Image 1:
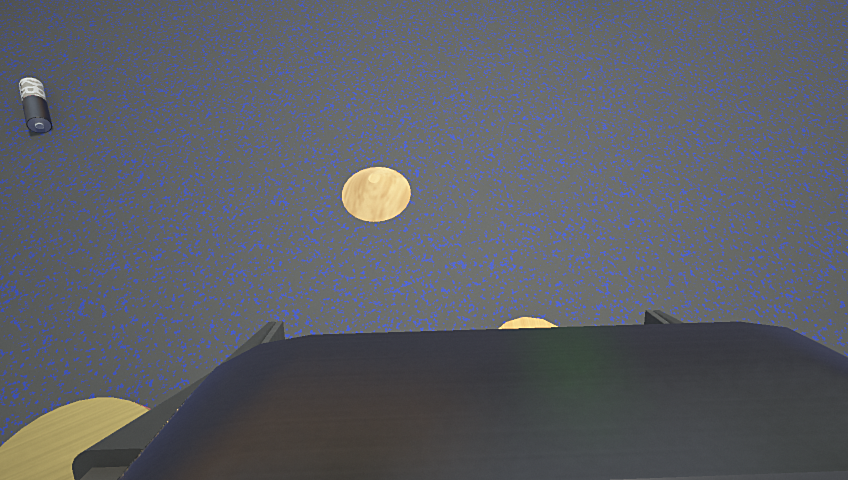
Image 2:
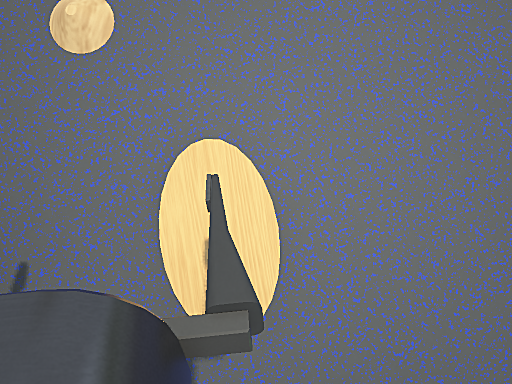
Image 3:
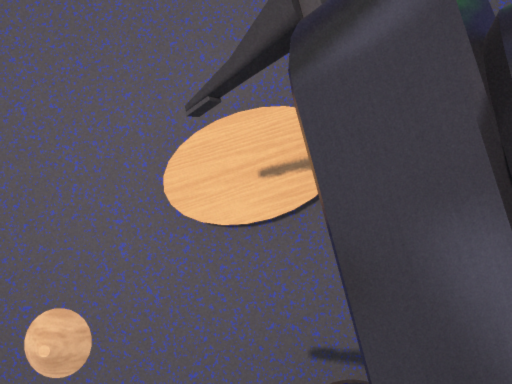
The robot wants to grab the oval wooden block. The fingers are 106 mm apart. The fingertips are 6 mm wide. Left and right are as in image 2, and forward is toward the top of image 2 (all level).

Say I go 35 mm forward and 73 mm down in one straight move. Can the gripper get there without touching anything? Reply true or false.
true
